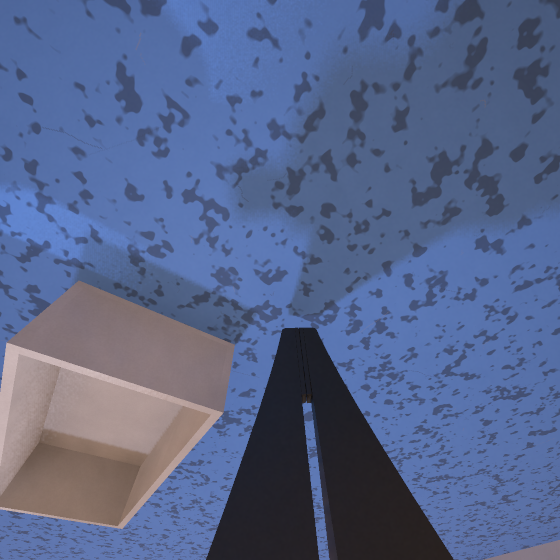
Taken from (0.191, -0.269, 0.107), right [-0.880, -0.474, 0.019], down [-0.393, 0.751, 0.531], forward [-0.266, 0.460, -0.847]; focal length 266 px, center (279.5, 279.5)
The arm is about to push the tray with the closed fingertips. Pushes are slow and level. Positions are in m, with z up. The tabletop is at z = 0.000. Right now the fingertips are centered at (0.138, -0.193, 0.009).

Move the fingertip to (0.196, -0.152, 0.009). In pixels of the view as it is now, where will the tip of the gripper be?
(159, 346)

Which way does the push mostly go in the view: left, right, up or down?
left

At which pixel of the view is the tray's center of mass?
(109, 419)

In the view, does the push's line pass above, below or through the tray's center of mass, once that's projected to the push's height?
Above it

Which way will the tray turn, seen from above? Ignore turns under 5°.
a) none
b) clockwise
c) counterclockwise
c
